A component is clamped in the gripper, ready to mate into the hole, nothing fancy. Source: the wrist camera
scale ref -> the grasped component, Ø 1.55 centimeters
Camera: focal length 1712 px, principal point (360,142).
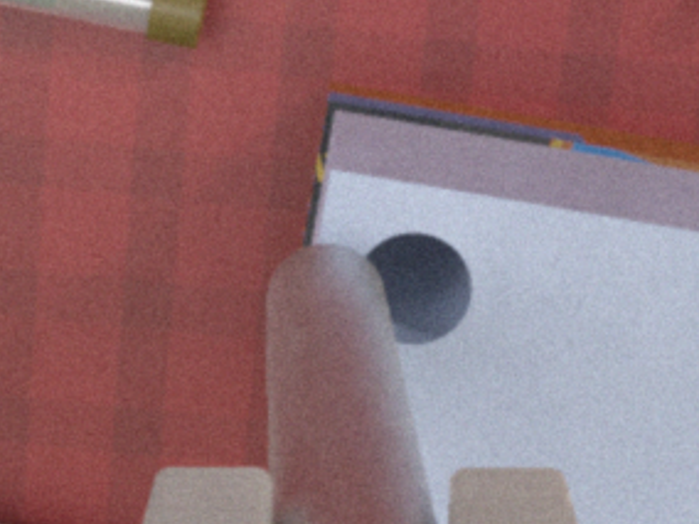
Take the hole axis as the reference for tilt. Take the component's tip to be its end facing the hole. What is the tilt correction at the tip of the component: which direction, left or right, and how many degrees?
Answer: Right, 3.2°

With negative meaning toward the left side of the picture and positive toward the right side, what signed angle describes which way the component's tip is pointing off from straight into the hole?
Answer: -3.2°

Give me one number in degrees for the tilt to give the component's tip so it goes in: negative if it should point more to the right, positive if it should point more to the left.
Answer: -3.2°

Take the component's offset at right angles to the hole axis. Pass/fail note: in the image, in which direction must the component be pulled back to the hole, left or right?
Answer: Right

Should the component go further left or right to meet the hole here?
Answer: right

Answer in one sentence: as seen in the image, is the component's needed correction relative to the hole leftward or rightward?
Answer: Its needed correction is rightward.
